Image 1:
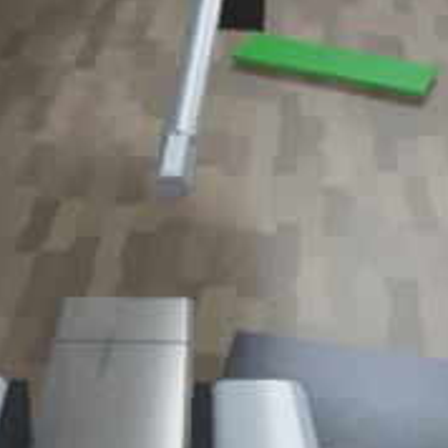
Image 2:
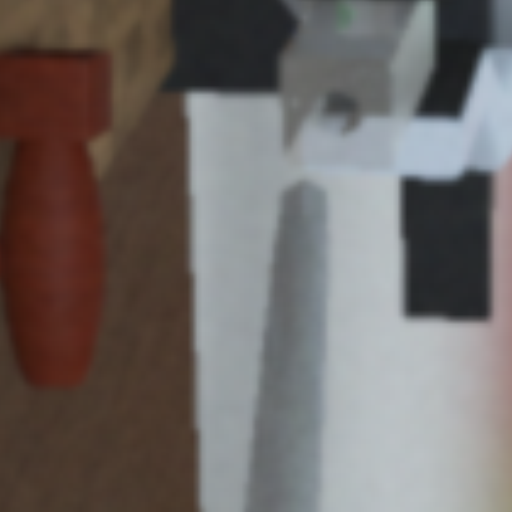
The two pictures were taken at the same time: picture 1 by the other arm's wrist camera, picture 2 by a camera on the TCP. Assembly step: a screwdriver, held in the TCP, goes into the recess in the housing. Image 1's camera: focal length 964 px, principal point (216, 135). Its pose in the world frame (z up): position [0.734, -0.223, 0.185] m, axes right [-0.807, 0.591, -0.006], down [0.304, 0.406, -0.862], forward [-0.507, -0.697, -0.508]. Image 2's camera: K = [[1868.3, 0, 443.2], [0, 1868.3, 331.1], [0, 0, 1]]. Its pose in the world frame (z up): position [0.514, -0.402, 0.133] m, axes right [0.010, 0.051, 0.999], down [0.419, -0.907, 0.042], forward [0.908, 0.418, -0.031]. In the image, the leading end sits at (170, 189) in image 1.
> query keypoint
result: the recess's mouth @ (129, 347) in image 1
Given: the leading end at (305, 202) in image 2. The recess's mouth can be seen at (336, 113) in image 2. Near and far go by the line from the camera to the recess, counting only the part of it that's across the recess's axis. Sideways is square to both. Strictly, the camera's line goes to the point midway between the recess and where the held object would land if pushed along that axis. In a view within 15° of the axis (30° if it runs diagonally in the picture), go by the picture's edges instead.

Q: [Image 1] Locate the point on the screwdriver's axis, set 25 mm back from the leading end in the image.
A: (190, 89)
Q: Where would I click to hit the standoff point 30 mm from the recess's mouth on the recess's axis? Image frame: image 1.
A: (145, 209)
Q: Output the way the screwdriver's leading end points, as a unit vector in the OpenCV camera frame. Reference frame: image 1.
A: [-0.08, 0.58, -0.81]
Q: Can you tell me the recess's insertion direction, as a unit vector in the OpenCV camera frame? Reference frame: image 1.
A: [0.01, 0.42, -0.91]
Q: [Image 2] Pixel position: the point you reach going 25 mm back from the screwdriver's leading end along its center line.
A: (297, 303)
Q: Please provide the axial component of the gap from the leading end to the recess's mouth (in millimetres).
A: 30.4
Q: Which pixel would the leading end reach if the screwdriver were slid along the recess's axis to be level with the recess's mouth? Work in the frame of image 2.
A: (360, 87)
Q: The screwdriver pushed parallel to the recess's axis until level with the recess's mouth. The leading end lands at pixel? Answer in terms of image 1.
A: (160, 326)
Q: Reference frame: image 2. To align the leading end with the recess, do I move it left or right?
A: Left
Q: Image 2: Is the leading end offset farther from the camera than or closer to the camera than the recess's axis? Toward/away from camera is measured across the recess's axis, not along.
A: Closer
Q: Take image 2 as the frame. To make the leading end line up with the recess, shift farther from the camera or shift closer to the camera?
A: Farther
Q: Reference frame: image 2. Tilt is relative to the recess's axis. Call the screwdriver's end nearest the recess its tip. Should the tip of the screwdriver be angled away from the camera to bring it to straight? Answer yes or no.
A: no
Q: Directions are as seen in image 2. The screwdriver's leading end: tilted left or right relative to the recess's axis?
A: Left
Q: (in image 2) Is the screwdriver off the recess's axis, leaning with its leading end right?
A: No
